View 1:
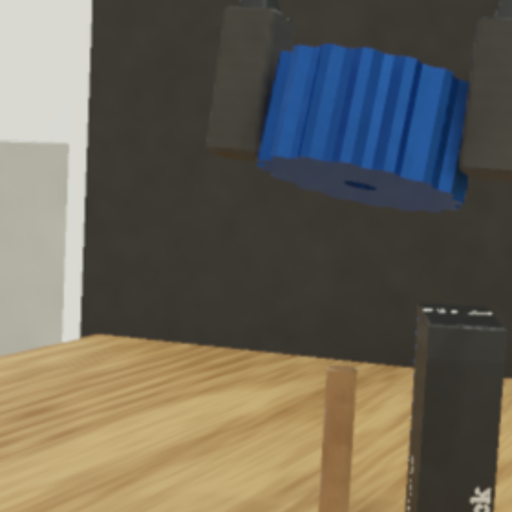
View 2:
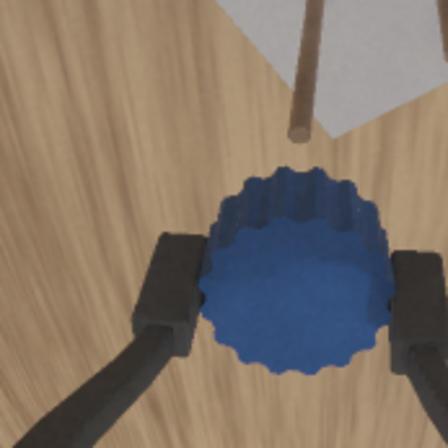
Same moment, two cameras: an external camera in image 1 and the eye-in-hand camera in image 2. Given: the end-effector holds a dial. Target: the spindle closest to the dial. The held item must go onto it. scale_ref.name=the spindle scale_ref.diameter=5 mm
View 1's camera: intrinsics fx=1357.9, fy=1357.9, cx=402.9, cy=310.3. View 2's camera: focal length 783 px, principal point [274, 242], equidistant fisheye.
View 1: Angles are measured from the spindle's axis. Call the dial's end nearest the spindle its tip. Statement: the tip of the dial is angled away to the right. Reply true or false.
false
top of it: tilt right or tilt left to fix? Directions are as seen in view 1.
left
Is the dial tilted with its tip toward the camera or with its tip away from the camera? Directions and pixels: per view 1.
It's tilted 12° with its tip toward the camera.
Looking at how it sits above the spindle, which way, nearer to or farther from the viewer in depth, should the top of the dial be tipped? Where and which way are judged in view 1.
Toward the viewer
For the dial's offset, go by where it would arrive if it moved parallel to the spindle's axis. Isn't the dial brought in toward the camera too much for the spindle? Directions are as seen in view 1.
Yes
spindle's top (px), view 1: [342, 367]
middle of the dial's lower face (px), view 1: [360, 185]
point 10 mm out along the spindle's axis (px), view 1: [345, 306]
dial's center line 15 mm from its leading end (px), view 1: [378, 94]
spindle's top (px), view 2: [298, 135]
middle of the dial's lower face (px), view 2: [297, 245]
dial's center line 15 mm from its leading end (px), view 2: [296, 293]
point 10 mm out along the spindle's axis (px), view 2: [295, 166]
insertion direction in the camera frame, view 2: [0.10, -0.72, 0.69]
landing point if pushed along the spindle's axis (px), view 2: [308, 145]
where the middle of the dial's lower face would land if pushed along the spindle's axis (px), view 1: [349, 370]
